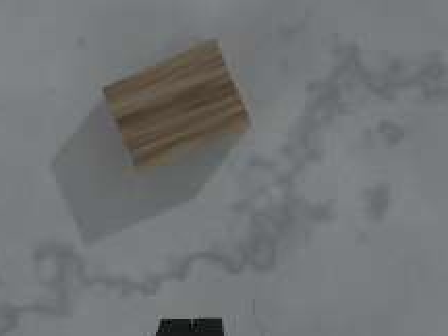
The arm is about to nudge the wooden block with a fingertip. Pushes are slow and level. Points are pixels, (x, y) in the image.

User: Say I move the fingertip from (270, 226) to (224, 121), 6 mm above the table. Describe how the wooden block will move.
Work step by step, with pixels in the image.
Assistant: In the image, it goes mostly up.
The center of mass is at (178, 106).
The push's line passes right of the center of mass.
Pushing up, right of the center of mass, turns it counterclockwise.
Answer: It slides, and turns counterclockwise by about 25° (seen from above).
